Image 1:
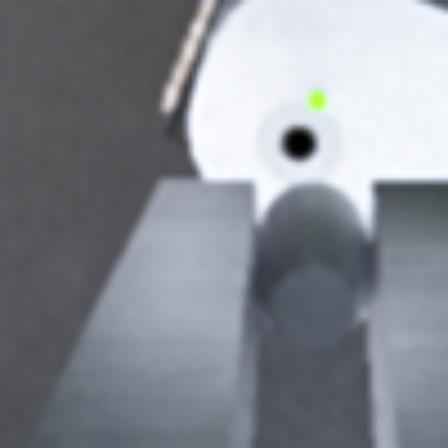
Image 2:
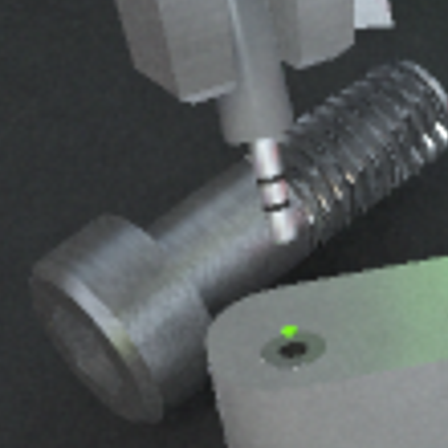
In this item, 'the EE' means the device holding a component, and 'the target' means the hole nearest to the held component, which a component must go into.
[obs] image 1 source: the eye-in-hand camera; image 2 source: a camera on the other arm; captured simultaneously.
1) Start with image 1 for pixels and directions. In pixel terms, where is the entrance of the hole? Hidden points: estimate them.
(299, 143)

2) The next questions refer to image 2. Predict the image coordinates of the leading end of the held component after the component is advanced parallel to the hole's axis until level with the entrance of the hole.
(303, 347)

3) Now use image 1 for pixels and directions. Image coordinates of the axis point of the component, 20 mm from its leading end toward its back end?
(313, 248)

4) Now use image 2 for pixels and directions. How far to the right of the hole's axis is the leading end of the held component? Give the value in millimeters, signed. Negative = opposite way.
1.3

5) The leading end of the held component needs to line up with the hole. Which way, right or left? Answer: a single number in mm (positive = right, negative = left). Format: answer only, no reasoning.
-1.3

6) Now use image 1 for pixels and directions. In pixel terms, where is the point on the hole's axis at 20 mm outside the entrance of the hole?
(297, 215)

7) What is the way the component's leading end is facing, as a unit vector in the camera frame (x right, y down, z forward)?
[0.00, -0.03, 1.00]

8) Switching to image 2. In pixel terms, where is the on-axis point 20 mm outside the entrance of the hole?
(270, 213)

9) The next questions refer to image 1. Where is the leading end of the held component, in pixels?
(312, 203)

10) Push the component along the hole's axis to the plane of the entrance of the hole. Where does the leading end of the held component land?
(312, 147)

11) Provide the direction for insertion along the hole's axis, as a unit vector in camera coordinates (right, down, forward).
[0.00, -0.20, 0.98]

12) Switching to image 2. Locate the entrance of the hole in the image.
(293, 349)

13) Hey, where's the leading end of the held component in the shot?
(285, 239)

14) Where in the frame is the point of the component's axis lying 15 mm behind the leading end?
(258, 124)

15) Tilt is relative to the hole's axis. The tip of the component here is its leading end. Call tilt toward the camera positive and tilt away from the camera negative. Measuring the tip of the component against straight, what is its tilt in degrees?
+9°

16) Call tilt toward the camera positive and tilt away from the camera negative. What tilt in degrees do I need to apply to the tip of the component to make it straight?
-9°
